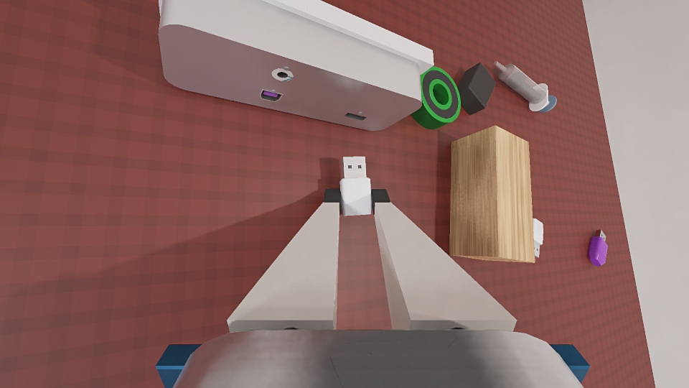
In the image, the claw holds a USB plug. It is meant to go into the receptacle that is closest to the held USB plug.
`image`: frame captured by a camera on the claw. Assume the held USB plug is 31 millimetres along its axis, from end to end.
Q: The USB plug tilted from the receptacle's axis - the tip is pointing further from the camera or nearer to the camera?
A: Nearer
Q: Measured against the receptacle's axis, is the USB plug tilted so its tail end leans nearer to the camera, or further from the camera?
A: Further
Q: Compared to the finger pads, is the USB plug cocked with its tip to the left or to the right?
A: Left
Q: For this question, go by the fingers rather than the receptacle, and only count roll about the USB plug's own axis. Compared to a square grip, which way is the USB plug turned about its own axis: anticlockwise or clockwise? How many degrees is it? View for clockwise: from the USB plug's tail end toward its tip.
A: 9° clockwise
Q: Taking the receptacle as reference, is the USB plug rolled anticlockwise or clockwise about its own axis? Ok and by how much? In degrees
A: 20° anticlockwise
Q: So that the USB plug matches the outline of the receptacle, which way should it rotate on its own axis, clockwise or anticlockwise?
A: Clockwise
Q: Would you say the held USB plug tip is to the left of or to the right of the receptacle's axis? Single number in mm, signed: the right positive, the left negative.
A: -1.5
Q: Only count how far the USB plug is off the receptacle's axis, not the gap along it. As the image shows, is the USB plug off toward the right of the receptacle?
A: No
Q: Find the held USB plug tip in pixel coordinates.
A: (353, 157)
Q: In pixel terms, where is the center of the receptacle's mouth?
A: (355, 116)
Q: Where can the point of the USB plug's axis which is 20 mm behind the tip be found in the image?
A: (355, 194)
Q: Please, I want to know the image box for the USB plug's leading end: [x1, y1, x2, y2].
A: [341, 156, 365, 158]
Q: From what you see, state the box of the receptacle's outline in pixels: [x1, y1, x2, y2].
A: [343, 112, 366, 120]
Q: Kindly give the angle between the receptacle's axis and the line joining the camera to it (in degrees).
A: 65
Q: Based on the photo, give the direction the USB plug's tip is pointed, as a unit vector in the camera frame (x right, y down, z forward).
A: [-0.06, -0.99, 0.11]
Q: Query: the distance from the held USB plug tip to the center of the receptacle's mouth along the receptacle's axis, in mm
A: 23.5
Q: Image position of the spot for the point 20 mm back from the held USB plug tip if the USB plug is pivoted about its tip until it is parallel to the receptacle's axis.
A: (354, 193)
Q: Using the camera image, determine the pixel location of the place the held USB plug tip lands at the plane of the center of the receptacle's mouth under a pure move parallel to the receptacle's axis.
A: (352, 116)
